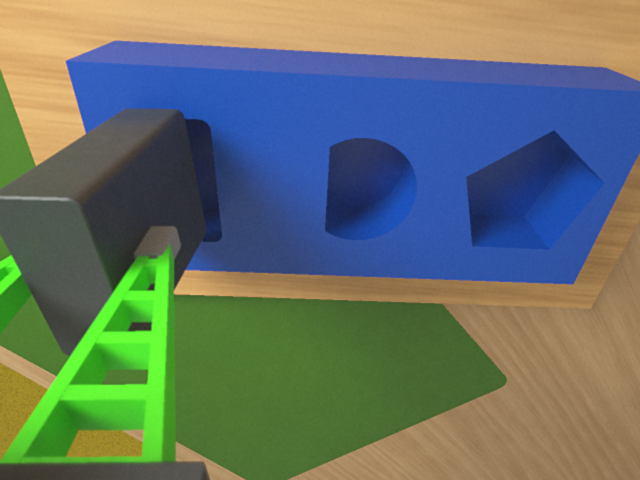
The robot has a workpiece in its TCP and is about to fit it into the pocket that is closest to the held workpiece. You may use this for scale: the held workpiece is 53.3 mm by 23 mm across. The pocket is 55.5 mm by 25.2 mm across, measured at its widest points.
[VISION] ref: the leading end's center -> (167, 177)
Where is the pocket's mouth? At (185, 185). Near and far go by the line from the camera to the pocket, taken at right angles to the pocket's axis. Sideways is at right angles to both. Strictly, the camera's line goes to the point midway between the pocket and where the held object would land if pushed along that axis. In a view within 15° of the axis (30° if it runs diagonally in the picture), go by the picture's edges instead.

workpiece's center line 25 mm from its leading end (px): (140, 208)
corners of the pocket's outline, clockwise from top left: (141, 116), (209, 119), (222, 242), (166, 240)
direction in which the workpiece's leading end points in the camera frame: [0.06, -0.56, 0.83]

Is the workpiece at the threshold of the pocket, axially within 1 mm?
no
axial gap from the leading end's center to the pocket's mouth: 5.5 mm
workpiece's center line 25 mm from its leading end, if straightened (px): (145, 209)
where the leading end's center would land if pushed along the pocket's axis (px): (172, 171)

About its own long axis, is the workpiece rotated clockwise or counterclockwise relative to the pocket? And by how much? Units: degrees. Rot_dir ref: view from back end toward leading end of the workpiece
counterclockwise, 3 degrees

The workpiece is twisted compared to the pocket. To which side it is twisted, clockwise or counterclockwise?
Counterclockwise

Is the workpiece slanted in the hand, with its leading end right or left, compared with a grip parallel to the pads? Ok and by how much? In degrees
right, 4 degrees

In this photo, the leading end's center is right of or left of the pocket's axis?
left

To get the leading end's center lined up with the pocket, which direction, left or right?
right

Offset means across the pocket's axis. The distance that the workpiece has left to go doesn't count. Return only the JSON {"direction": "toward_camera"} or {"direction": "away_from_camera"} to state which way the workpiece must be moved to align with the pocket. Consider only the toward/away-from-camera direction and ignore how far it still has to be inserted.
{"direction": "away_from_camera"}

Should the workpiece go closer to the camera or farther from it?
Farther

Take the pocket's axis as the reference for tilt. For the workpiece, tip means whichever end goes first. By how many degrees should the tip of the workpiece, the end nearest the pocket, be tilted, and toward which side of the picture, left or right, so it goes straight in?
3° to the left

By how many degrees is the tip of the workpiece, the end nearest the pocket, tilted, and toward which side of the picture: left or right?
3° to the right
